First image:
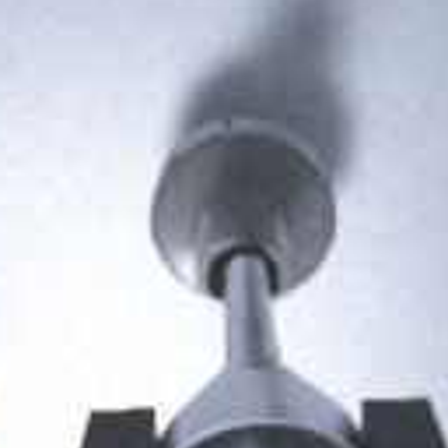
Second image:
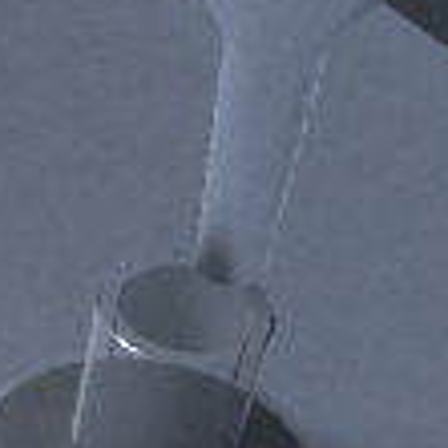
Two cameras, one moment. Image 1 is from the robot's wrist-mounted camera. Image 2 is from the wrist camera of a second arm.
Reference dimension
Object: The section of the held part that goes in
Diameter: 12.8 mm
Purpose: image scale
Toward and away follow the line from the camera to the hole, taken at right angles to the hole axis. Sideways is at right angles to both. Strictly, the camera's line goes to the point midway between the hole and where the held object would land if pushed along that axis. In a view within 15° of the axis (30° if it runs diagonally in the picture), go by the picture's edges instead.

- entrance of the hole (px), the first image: (243, 279)
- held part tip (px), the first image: (245, 272)
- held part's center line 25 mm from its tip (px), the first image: (250, 333)
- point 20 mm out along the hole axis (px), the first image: (243, 318)
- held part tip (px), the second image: (231, 262)
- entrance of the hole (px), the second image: (186, 307)
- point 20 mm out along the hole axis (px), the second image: (214, 198)
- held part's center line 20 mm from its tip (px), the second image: (253, 154)
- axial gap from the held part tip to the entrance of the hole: 7 mm
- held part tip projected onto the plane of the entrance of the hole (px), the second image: (220, 299)
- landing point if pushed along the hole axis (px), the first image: (245, 260)

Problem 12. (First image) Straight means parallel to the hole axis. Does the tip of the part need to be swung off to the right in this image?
Yes.

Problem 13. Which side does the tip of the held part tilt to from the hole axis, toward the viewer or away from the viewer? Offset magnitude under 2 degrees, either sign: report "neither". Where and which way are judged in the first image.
toward

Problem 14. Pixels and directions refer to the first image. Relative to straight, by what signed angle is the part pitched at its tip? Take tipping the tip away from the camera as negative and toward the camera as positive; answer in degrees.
+6°

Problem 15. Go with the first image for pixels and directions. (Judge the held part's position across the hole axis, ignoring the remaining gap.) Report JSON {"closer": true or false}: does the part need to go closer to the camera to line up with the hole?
{"closer": false}

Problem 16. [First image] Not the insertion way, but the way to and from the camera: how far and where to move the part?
6 mm farther from the camera

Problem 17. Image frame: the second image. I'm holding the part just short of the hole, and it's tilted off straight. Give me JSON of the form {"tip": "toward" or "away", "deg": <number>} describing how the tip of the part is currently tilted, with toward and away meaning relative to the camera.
{"tip": "away", "deg": 5}
